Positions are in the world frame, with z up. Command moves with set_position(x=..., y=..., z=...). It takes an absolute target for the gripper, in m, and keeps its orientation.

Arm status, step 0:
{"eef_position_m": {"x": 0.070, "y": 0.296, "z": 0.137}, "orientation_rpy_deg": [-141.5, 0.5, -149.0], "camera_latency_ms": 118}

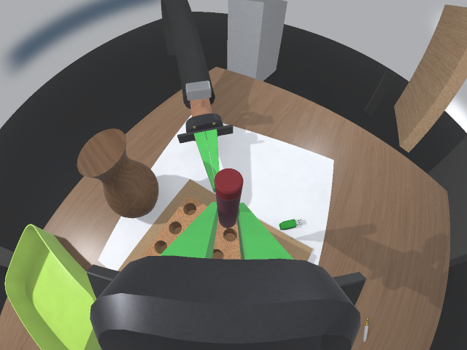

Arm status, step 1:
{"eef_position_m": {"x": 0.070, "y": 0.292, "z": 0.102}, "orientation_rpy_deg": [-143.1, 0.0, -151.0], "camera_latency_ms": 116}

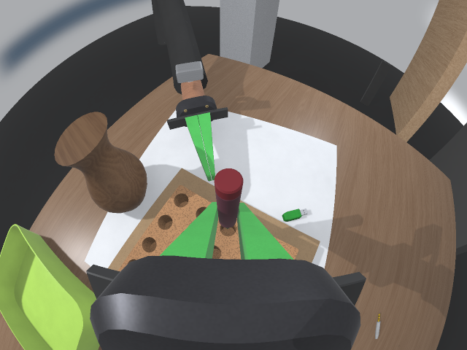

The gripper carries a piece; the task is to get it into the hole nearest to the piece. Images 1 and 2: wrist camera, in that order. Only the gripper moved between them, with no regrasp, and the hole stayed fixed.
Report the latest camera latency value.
116 ms
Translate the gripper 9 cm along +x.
set_position(x=0.160, y=0.292, z=0.102)
